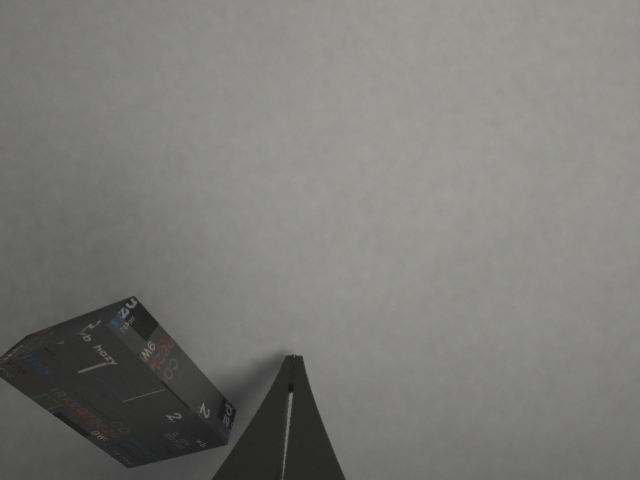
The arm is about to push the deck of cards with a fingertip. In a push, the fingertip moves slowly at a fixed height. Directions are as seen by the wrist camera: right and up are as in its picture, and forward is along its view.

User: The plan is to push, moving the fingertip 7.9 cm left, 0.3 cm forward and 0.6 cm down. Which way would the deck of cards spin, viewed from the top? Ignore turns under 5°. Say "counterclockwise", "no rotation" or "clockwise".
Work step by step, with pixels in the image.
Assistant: The push goes from [294, 359] to [129, 369].
In the image, it goes mostly left.
The center of mass is at [130, 392].
The push's line passes above the center of mass.
Pushing left, above the center of mass, turns it counterclockwise.
Answer: counterclockwise
